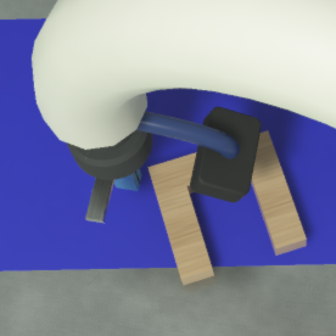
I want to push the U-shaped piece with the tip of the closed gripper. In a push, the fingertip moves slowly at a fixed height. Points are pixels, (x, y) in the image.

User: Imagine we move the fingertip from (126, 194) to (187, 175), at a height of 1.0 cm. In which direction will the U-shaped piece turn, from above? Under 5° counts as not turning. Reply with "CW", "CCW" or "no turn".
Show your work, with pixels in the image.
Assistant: In the image, it goes mostly right.
The center of mass is at (223, 198).
The push's line passes above the center of mass.
Pushing right, above the center of mass, turns it clockwise.
Answer: CW
